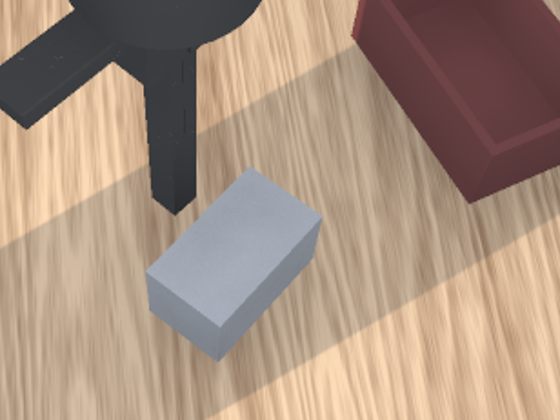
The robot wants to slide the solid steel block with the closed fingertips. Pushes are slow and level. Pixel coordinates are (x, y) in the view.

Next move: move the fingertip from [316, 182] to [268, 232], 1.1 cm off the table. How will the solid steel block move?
It slides along with almost no turn.
